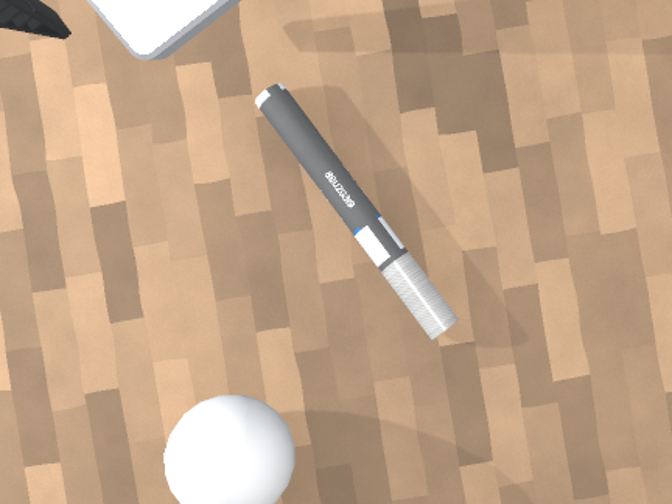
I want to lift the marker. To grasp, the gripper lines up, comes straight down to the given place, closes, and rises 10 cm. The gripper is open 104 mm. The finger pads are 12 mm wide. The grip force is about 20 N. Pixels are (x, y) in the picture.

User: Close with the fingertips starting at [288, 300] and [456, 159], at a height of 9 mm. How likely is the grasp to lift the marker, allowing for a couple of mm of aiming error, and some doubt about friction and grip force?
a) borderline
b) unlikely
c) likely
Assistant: a
